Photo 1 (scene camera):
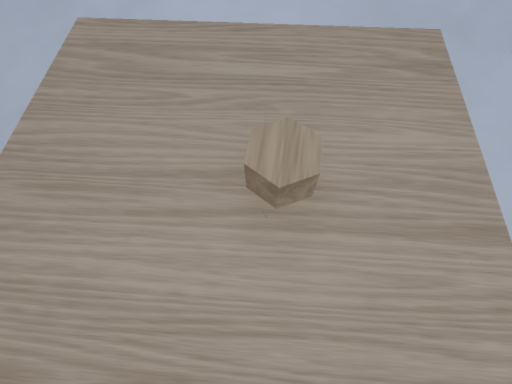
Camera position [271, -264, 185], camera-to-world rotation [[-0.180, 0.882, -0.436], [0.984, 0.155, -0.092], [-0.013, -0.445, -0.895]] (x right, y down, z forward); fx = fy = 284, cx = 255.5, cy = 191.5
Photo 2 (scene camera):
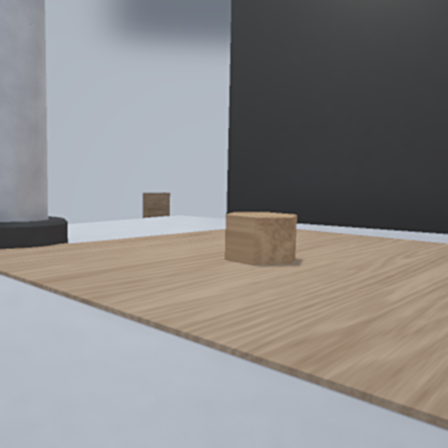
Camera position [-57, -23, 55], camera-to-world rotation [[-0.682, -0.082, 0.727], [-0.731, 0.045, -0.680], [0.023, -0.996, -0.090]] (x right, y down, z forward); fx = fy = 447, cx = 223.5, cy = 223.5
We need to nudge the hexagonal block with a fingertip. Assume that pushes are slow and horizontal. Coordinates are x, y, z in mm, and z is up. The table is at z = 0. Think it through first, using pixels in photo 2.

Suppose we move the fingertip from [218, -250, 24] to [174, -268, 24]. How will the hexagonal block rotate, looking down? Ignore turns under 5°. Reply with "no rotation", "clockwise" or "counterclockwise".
Center of mass: [261, 236]
Path: [196, 221] to [253, 224]
Looking along the push, its line passes 5 mm left of the center of mass.
Pushing on the left turns it clockwise.
Answer: clockwise
